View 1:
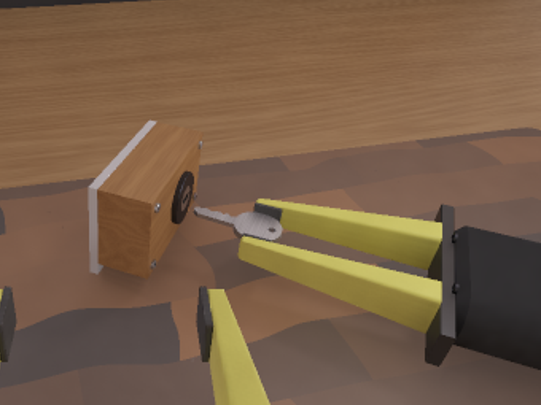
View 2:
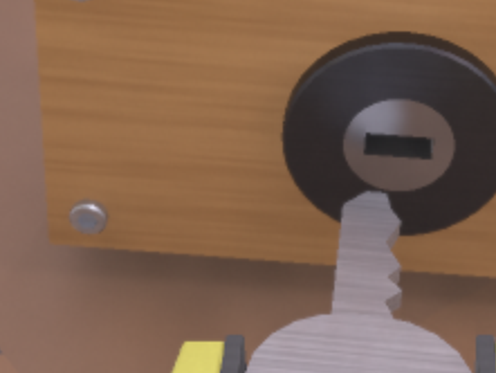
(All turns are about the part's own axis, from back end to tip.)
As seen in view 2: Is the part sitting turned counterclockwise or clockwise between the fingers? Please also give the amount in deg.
6° clockwise
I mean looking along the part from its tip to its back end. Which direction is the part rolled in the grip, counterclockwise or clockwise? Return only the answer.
counterclockwise
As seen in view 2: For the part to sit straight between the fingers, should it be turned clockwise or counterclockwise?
counterclockwise
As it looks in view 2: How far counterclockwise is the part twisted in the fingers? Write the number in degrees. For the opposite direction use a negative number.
-6
